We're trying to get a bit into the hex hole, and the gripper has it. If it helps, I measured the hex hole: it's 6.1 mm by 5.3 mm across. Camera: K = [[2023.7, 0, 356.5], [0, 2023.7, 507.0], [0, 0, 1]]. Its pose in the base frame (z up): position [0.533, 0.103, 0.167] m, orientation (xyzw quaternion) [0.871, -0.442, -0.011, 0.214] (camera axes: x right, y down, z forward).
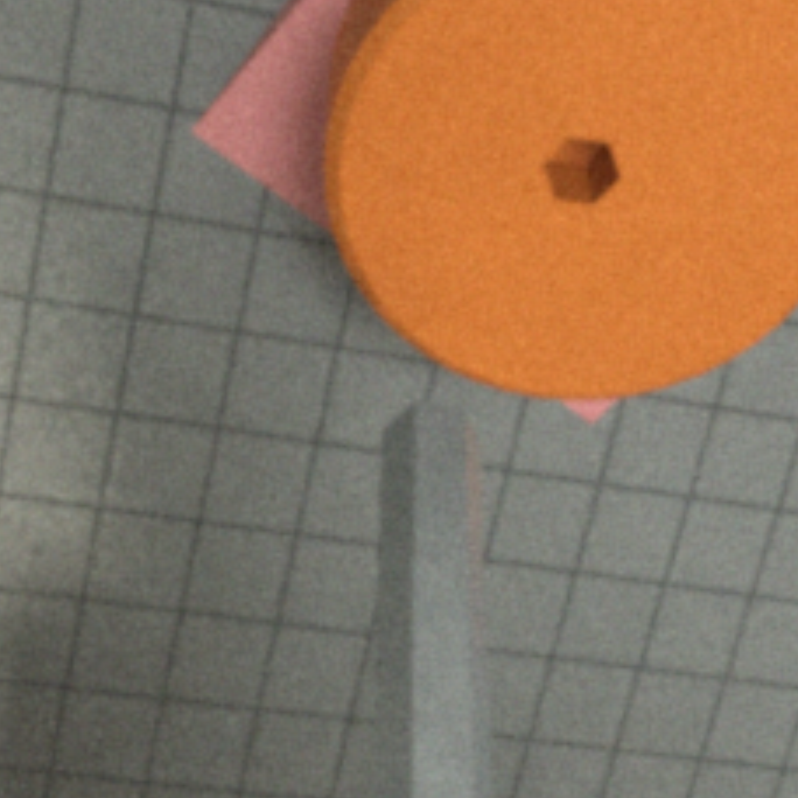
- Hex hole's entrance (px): (581, 171)
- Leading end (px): (430, 435)
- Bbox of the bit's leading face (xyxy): [383, 397, 477, 471]
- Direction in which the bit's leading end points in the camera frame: [0.03, -0.62, 0.78]
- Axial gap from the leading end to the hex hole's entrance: 40.9 mm
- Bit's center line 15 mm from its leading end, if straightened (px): (436, 594)
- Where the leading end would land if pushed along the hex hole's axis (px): (420, 130)
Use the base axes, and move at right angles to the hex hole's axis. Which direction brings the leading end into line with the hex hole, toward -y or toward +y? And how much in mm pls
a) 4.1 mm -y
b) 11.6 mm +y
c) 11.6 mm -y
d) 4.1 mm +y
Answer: c
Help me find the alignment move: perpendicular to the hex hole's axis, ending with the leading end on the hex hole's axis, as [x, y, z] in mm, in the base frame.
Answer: [5.0, -11.6, 1.5]
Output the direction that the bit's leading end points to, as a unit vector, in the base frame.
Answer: [0.33, 0.02, -0.94]
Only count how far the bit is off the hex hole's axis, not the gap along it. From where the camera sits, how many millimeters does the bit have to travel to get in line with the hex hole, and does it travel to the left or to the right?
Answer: 11.7 mm, to the right
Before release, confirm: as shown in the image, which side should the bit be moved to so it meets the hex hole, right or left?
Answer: Right
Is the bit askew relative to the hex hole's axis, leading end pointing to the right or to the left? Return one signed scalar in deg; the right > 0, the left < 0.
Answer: 1
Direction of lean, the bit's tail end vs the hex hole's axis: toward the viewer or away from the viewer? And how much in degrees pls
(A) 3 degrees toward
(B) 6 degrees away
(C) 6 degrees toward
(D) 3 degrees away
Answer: D
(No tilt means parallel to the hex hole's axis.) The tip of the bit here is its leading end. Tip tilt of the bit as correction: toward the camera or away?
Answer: As correction, the tip should be tilted 3° away from the camera.
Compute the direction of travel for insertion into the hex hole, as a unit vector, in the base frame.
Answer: [0.29, 0.00, -0.96]
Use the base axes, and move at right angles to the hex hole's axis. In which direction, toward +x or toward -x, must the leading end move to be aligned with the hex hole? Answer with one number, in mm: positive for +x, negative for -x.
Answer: 5.0
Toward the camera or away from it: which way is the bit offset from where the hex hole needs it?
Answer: Toward
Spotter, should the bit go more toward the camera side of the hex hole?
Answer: No
